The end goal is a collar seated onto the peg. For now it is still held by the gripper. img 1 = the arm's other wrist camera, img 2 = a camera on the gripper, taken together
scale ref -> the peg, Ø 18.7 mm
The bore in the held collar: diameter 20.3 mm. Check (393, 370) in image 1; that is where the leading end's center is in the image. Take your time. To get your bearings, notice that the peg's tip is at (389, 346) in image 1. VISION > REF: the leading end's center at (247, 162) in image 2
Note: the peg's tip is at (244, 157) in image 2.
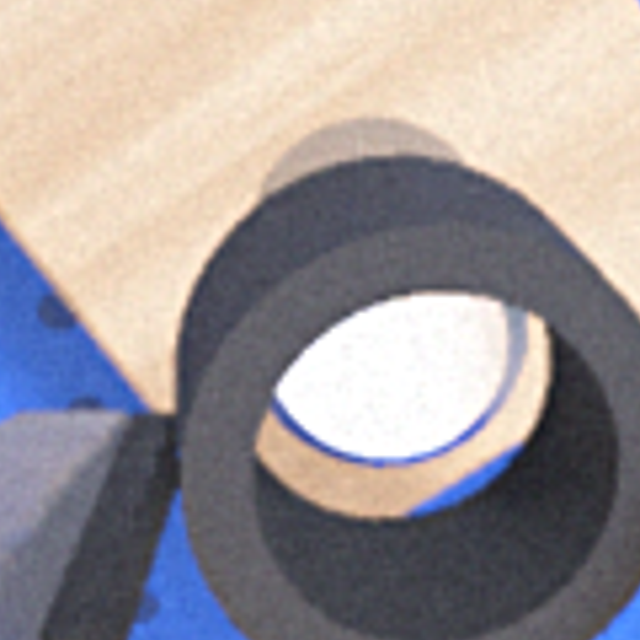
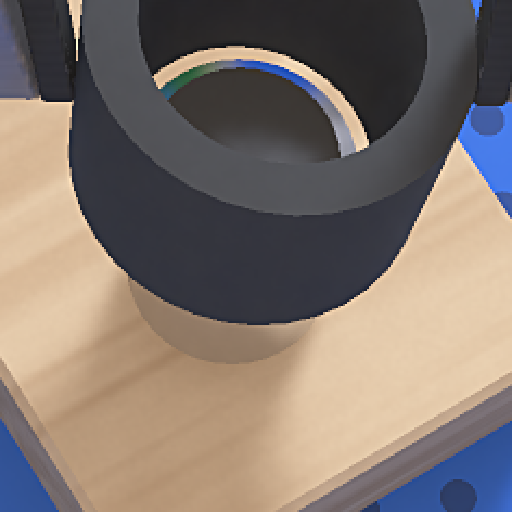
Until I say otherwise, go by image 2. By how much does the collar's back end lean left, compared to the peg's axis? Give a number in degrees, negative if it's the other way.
-3.9
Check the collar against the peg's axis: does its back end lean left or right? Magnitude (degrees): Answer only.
right, 3.9°
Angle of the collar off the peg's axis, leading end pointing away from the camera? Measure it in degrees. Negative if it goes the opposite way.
-4.3
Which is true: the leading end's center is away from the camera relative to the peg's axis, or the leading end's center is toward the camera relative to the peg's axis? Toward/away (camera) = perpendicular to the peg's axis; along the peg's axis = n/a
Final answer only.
toward
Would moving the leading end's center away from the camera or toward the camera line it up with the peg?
away
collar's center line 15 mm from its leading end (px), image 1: (429, 453)
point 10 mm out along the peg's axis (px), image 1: (399, 407)
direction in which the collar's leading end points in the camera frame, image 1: [-0.18, -0.33, 0.93]
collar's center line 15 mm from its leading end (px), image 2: (276, 57)
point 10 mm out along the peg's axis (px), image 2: (252, 98)
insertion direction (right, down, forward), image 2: [-0.09, 0.18, 0.98]
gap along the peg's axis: 1.5 mm
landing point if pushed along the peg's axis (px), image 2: (245, 170)
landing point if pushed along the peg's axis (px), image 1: (391, 361)
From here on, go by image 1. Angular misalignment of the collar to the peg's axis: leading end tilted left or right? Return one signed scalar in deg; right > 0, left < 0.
-4.9
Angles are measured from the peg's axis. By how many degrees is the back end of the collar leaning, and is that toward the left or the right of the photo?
4.9°, toward the right.
